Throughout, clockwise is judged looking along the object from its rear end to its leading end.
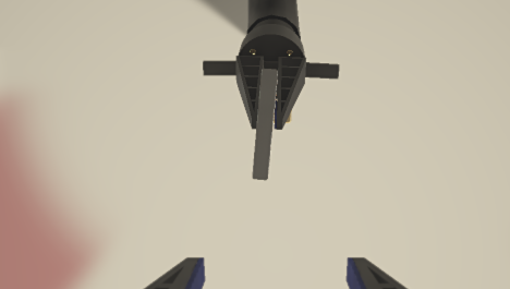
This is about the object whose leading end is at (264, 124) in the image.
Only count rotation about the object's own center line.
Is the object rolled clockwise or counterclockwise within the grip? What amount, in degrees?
Counterclockwise, 4°

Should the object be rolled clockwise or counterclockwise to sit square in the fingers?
Clockwise
